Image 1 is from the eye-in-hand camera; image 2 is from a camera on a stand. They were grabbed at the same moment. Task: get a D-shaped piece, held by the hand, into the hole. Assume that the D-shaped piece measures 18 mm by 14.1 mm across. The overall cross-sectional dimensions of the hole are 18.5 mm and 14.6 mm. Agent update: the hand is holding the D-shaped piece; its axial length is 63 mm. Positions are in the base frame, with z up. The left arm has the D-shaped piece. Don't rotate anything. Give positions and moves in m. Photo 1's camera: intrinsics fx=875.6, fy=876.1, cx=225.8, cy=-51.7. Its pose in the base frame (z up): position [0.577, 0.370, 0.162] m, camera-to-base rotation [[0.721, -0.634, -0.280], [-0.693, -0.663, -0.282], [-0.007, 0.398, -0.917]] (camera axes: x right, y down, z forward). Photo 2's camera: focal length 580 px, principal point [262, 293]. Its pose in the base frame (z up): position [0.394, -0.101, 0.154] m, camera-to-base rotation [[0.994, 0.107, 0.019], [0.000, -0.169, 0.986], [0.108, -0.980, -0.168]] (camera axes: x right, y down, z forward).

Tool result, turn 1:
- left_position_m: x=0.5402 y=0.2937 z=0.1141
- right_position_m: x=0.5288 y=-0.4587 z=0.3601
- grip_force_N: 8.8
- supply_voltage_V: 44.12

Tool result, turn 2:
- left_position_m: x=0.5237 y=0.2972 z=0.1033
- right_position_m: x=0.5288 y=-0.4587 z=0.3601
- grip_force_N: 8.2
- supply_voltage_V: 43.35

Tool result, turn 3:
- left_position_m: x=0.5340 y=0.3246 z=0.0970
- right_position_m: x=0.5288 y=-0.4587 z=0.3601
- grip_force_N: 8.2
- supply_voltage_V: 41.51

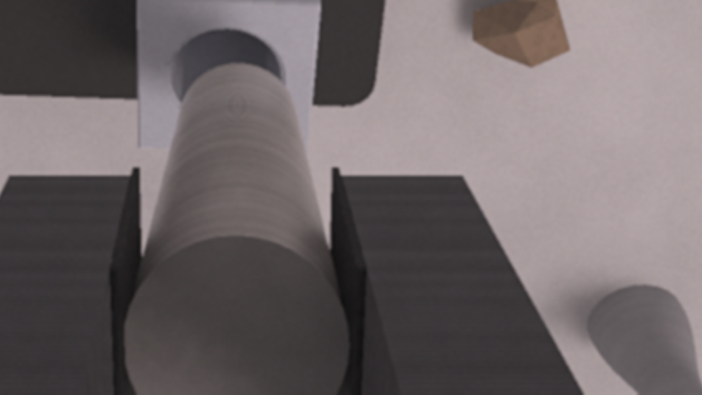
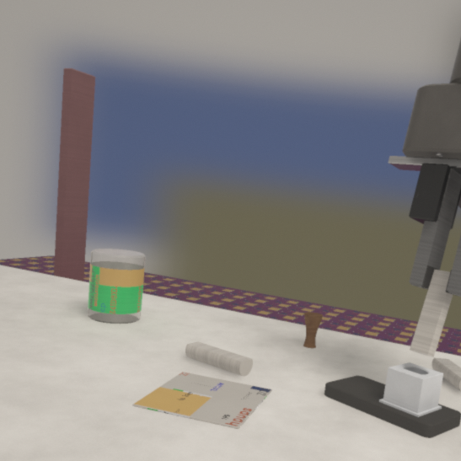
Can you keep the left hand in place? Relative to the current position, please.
x=0.0000 y=0.0000 z=0.0000
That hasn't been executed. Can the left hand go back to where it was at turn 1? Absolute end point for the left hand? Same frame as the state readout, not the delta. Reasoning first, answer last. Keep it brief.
Now at x=0.5340 y=0.3246 z=0.0970
Move by x=0.0062 y=-0.0309 z=0.0171
x: 0.5340 + 0.0062 = 0.5402
y: 0.3246 - 0.0309 = 0.2937
z: 0.0970 + 0.0171 = 0.1141
Final answer: x=0.5402 y=0.2937 z=0.1141
